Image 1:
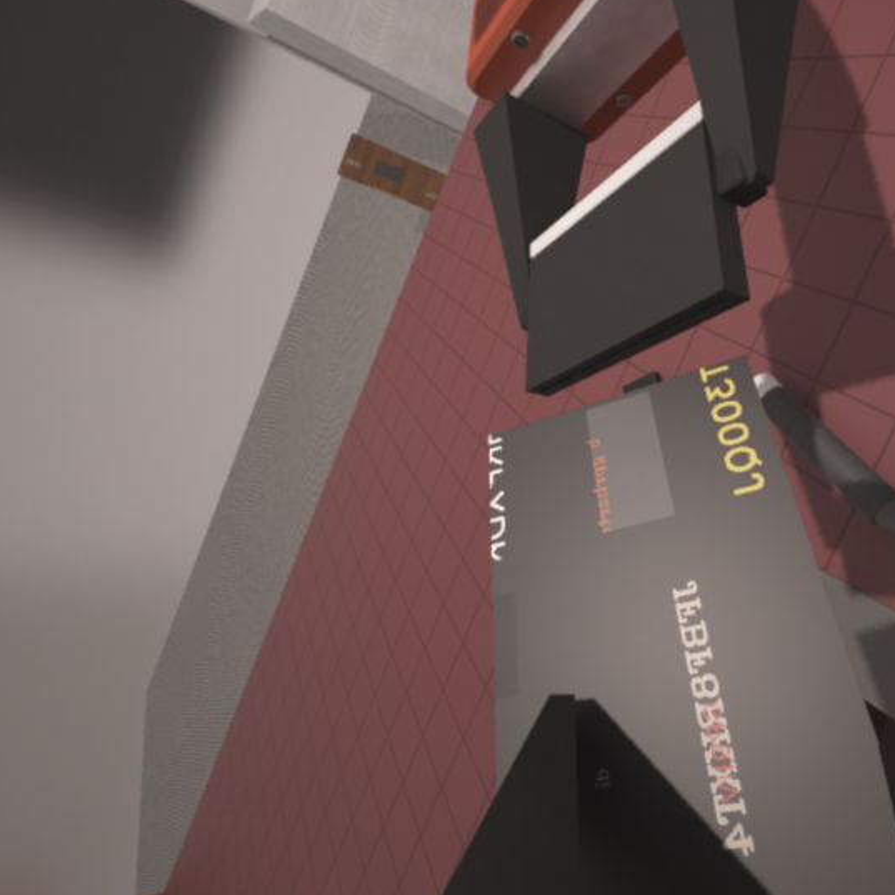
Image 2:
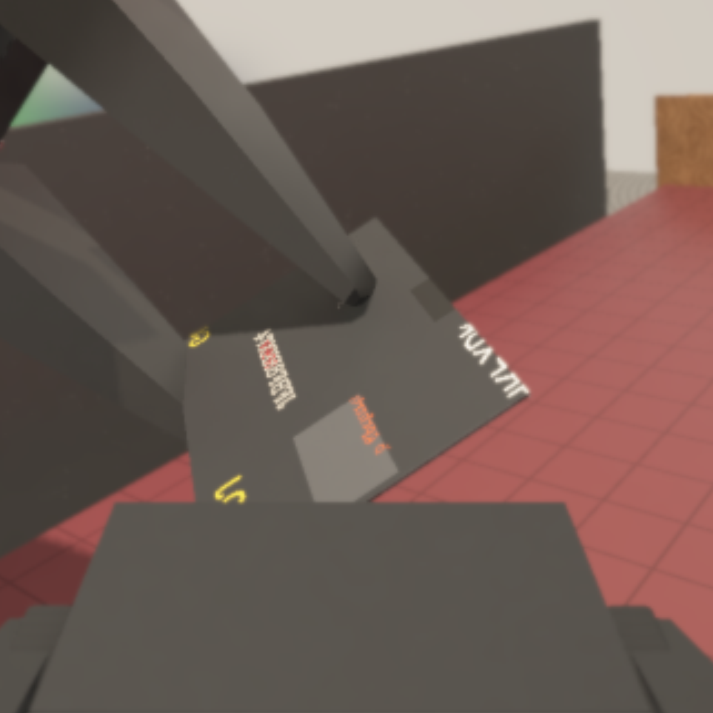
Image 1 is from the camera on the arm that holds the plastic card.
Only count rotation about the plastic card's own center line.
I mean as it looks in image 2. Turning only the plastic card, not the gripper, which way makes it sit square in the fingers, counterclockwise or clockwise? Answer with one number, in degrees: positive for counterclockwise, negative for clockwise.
25
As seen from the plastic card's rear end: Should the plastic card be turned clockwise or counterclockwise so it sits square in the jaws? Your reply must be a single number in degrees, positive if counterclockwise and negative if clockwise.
-25
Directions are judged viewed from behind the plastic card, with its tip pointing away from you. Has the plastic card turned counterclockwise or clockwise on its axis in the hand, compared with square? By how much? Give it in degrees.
25 degrees counterclockwise
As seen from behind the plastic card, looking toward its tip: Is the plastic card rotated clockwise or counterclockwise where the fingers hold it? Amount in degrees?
25 degrees counterclockwise
